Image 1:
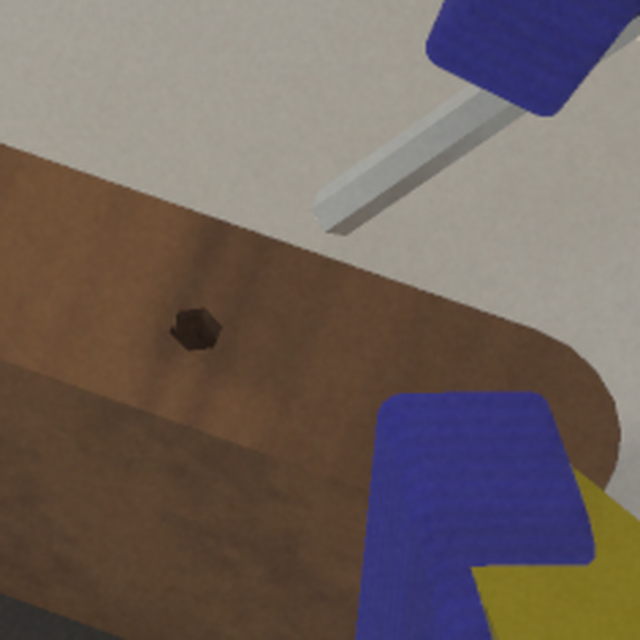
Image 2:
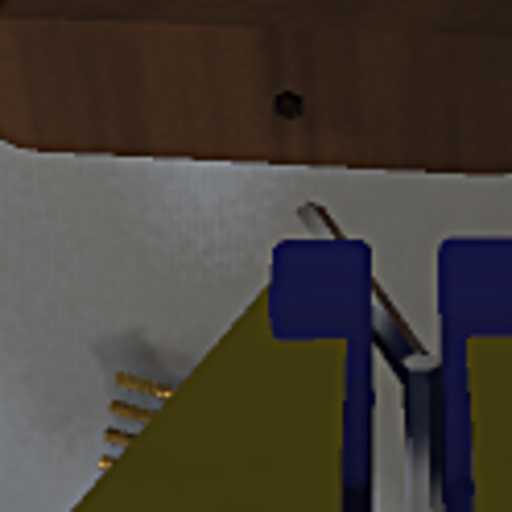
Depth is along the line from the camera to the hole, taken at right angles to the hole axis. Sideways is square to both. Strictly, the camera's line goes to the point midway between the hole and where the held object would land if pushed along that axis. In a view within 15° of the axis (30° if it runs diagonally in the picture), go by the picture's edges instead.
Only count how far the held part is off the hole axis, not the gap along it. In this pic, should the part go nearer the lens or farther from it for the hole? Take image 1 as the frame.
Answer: Farther
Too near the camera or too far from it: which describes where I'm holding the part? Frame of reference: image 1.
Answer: Too near the camera.
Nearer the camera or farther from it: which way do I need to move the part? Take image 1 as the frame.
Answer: Farther from it.
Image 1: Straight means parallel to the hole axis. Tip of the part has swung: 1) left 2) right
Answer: 1
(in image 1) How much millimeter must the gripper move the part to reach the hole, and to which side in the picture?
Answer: 6.1 mm to the left
